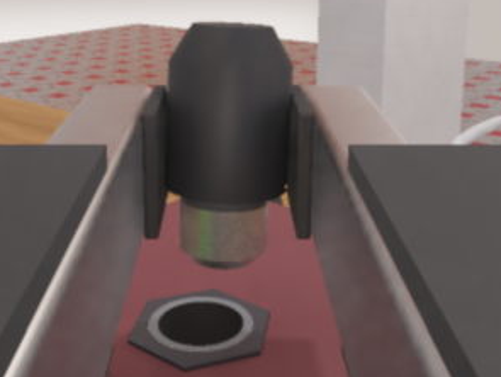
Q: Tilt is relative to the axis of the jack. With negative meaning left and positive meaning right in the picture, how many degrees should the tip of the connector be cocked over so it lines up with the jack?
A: 3°

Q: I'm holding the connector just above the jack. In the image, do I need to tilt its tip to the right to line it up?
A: Yes

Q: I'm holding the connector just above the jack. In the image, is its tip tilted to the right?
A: No

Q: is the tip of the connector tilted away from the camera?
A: no

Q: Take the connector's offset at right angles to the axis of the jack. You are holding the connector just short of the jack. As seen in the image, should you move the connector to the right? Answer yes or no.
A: No
